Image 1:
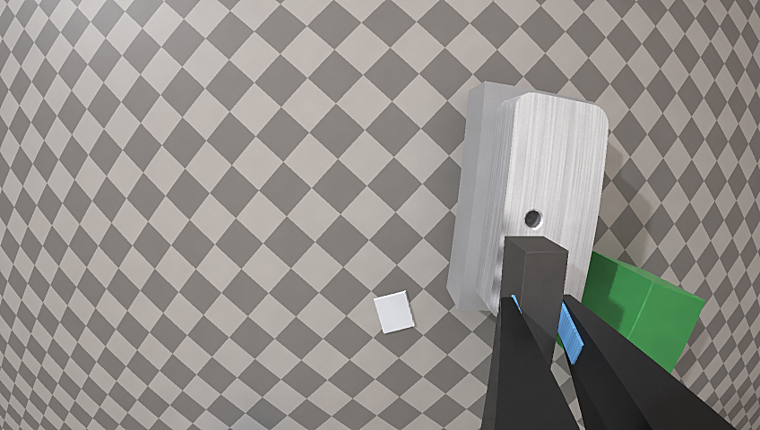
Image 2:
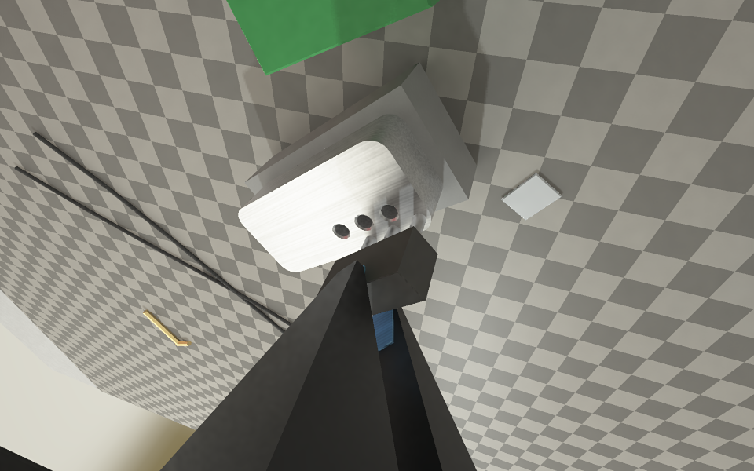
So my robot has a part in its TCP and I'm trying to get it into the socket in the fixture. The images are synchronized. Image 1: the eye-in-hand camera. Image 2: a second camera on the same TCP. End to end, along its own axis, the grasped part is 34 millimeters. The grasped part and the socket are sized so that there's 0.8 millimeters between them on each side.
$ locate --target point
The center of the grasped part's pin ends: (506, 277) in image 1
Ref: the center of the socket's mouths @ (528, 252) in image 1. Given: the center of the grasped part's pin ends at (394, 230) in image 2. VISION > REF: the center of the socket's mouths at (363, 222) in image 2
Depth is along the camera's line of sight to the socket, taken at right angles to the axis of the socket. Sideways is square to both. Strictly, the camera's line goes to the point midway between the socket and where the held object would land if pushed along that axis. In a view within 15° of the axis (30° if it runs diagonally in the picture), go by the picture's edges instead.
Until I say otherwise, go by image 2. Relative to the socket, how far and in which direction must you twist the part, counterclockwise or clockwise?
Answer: Twist it 5° clockwise.
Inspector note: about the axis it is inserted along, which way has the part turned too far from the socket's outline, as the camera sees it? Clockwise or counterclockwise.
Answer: counterclockwise
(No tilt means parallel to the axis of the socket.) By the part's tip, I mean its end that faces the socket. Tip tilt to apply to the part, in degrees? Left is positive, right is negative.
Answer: -2°
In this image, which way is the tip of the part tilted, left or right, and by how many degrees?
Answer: Left, 2 degrees
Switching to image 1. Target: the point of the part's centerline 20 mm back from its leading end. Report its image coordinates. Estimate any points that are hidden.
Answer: (524, 297)
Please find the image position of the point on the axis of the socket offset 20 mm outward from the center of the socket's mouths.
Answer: (552, 268)
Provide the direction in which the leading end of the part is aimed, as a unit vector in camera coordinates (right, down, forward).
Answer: [0.01, -0.16, 0.99]
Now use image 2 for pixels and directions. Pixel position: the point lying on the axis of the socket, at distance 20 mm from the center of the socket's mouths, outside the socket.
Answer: (343, 257)
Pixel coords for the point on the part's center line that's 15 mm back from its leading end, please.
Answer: (382, 258)
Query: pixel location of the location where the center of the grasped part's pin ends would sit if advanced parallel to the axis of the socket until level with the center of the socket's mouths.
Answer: (394, 229)
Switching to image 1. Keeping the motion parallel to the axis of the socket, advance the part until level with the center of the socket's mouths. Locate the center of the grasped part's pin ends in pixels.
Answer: (505, 277)
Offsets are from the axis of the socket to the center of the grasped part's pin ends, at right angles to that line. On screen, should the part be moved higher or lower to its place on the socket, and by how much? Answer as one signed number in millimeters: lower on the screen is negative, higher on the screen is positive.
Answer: +9 mm
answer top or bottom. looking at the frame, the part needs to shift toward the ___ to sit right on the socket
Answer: top
